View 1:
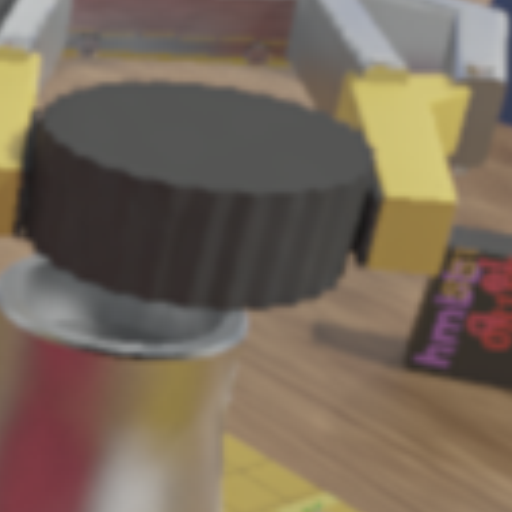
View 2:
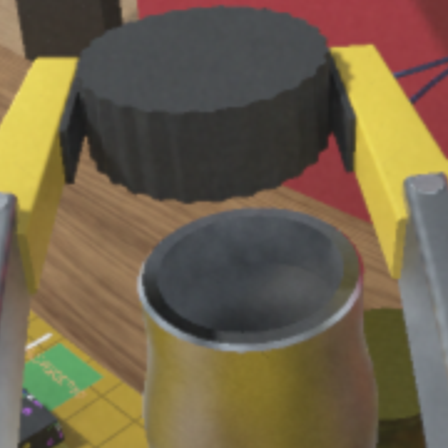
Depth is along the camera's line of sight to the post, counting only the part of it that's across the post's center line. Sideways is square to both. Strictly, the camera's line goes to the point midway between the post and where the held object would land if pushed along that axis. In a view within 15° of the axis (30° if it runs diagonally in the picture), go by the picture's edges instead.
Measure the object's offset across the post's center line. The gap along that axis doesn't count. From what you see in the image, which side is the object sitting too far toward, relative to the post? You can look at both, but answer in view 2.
The left
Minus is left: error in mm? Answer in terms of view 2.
-5.5 mm
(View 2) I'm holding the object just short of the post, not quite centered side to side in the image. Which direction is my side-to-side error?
Leftward.
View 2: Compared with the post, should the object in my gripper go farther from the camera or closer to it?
It should go closer to the camera.
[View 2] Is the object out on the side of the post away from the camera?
Yes
